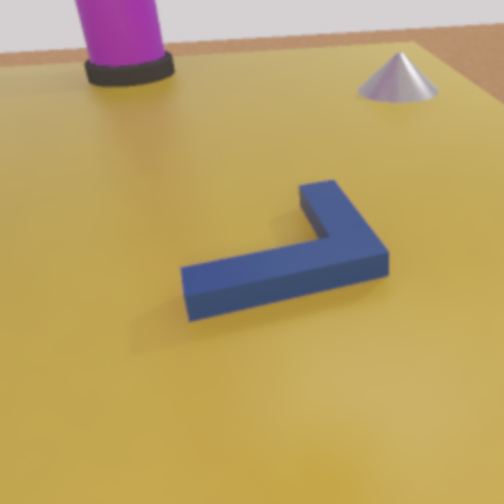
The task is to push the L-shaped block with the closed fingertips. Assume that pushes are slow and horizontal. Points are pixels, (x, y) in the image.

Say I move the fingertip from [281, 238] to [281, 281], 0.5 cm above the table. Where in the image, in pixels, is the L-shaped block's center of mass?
[306, 248]

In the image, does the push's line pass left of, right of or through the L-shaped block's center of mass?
Left of it

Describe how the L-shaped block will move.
It slides, and turns counterclockwise by about 20° (seen from above).
